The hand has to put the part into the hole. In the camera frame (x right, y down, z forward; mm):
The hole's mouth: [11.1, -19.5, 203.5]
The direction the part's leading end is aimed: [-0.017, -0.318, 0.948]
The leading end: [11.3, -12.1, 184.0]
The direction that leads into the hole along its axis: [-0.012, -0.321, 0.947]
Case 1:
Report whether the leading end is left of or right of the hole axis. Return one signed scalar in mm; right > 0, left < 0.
0
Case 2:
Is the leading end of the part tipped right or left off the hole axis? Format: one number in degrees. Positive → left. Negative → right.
0
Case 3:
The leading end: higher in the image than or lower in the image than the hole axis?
Lower
